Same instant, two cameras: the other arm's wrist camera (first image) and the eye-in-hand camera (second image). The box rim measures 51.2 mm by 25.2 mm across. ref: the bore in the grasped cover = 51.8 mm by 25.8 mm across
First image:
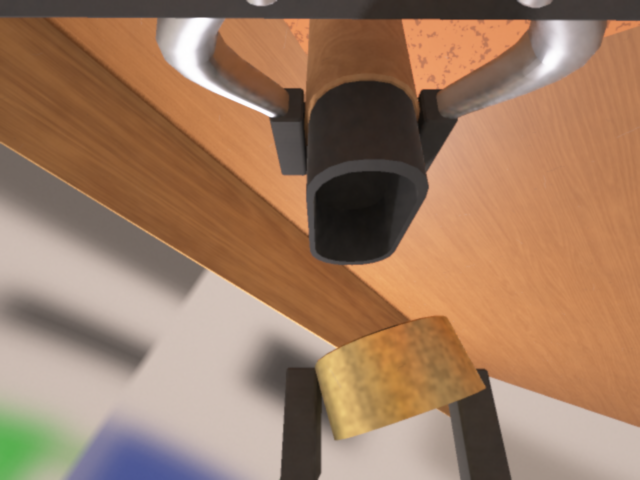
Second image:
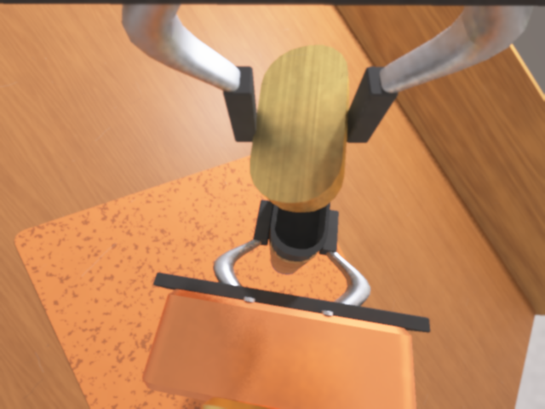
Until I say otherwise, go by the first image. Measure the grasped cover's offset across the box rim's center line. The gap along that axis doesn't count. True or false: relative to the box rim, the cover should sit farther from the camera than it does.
False

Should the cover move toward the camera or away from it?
toward

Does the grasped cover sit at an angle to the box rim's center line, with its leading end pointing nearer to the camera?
no

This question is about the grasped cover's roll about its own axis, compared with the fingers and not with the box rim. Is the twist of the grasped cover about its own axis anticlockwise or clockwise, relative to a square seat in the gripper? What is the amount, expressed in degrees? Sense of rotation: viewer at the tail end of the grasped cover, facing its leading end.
clockwise, 7 deg

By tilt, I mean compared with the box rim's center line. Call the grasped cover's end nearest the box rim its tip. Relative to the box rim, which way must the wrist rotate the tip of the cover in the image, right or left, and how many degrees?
Right, 18 degrees

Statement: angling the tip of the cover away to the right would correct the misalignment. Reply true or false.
true

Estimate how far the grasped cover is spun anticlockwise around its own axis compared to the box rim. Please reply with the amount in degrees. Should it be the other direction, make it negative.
1

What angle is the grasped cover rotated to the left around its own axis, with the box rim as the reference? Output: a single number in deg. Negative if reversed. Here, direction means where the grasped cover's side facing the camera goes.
1

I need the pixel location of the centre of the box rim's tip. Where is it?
[357, 228]

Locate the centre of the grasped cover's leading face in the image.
[372, 356]

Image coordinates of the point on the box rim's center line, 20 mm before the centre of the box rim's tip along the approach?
[362, 307]

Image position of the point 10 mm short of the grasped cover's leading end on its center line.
[389, 400]

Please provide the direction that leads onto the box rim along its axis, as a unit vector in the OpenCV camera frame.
[0.01, -0.90, 0.44]

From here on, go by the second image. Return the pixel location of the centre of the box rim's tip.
[302, 199]

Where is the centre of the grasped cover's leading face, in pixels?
[305, 138]

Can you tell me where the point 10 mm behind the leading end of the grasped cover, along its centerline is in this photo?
[299, 123]

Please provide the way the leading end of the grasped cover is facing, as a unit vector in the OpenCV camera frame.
[0.31, 0.24, 0.92]

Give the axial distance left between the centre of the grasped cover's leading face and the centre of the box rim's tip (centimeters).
2.92 cm

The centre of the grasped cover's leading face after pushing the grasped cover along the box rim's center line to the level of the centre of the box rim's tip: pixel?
[297, 173]

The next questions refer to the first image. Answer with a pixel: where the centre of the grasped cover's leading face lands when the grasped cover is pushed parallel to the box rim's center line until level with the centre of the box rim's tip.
[366, 249]
